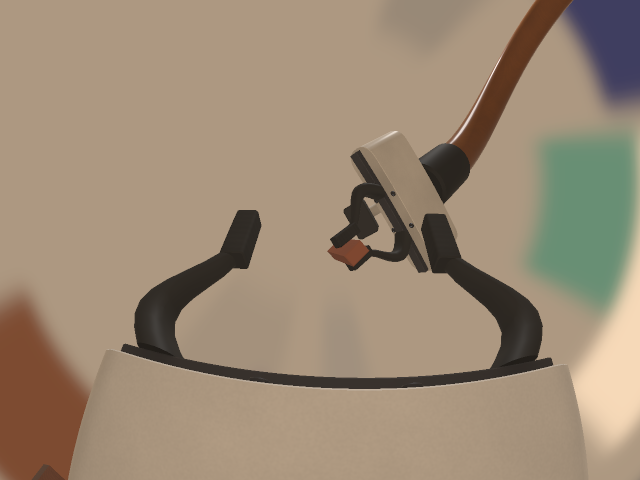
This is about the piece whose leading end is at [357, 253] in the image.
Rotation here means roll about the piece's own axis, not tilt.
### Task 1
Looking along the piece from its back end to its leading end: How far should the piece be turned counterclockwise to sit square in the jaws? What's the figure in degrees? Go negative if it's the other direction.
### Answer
10.4

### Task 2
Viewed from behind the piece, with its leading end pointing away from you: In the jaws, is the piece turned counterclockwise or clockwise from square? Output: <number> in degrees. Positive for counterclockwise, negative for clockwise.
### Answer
-10.4

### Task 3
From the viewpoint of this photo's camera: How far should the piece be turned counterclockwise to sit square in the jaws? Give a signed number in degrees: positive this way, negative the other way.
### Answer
-10.4

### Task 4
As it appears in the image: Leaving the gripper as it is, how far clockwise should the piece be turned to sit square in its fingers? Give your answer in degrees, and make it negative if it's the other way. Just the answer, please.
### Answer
10.4
